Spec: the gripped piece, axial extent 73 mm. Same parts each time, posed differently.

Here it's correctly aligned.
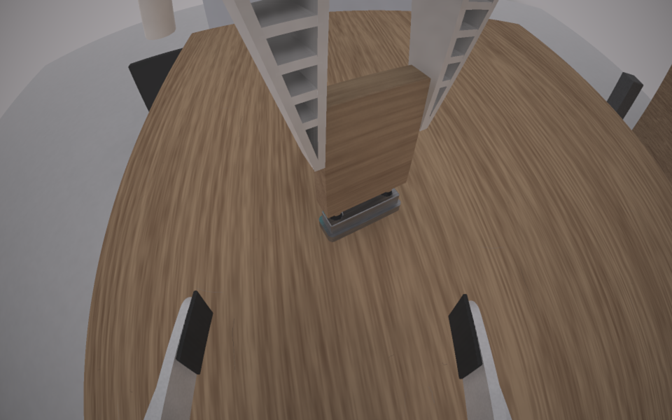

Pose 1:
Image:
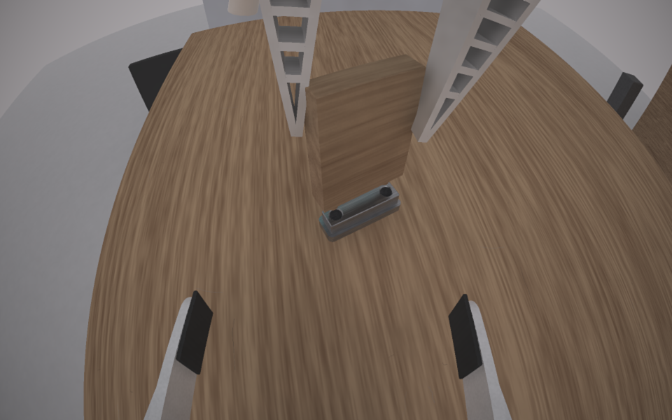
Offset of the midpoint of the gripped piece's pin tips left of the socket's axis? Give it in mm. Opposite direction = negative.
2
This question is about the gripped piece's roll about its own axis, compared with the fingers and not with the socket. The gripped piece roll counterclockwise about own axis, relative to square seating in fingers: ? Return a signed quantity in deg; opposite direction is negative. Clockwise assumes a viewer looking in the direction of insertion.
22
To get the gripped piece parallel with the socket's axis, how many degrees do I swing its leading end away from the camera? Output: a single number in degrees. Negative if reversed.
0

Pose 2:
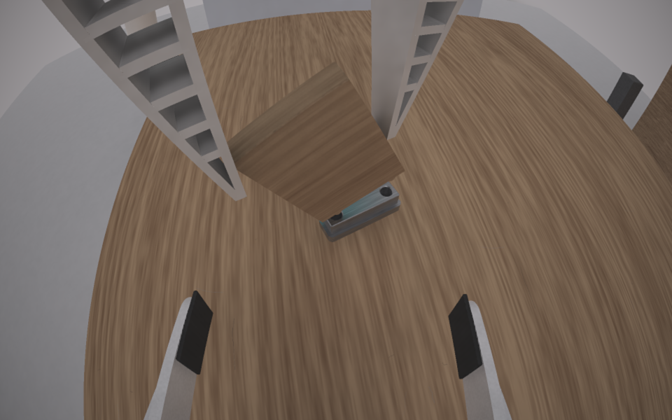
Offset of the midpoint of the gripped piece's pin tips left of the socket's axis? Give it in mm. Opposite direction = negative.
0
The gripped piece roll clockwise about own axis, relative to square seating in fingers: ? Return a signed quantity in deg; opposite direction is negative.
9
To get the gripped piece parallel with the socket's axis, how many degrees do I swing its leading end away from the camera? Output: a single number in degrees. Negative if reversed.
-17

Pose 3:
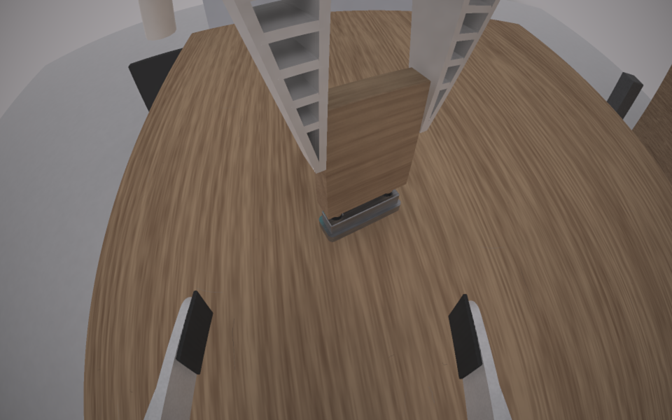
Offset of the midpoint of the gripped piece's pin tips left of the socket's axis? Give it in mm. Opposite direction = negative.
0
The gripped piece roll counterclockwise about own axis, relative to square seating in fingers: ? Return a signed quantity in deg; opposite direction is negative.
0
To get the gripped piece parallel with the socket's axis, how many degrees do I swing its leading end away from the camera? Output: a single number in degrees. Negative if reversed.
0

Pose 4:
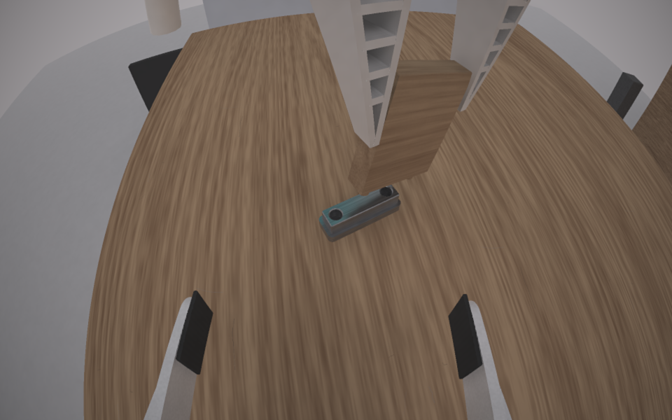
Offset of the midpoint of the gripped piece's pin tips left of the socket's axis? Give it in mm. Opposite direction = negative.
-12
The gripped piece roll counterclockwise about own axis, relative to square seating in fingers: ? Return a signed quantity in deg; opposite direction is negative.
0
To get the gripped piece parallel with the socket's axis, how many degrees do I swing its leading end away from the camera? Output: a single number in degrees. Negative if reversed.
6

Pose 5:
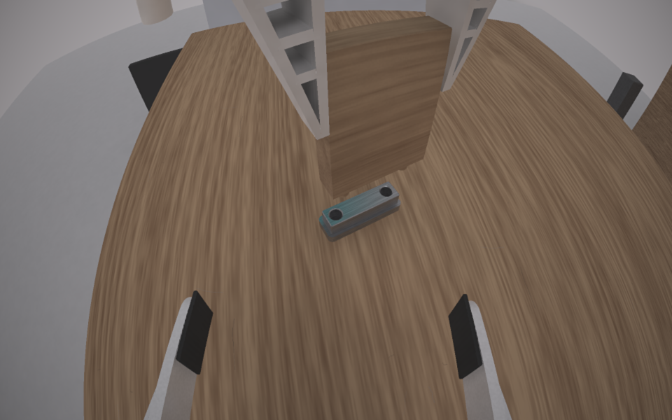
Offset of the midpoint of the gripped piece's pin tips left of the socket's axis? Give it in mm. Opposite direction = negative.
-4
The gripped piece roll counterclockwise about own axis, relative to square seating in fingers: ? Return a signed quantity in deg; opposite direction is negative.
0
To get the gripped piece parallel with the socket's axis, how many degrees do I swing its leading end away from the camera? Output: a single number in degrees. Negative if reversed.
-1

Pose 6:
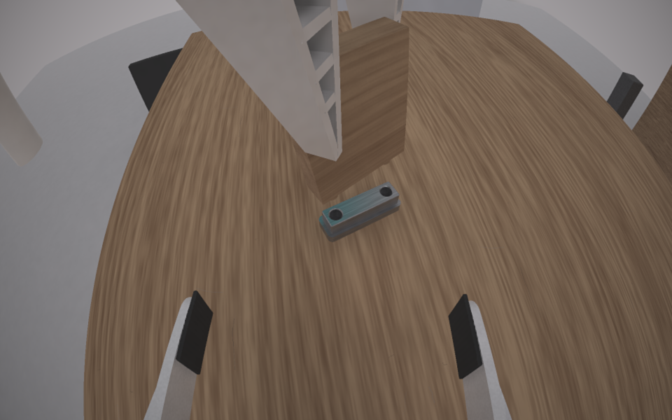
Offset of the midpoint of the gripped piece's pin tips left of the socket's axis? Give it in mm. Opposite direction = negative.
3
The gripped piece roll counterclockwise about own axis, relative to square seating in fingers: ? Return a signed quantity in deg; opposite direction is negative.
-28
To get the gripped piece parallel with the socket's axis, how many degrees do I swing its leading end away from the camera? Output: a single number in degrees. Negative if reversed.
-5

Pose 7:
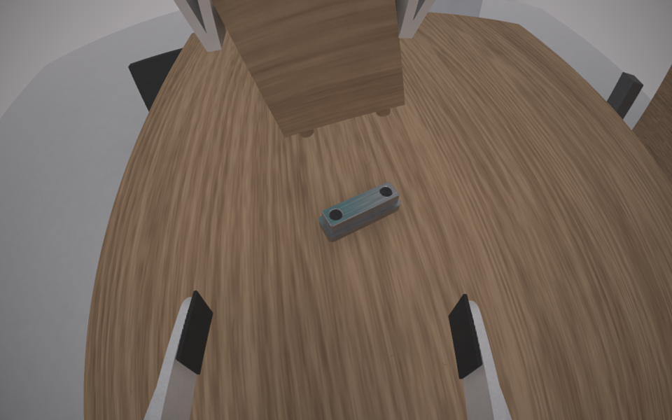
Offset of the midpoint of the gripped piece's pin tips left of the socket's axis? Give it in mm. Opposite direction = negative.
10
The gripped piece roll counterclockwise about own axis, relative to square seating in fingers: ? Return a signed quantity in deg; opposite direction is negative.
1
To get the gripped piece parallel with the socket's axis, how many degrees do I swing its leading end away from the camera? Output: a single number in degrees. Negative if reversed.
-8
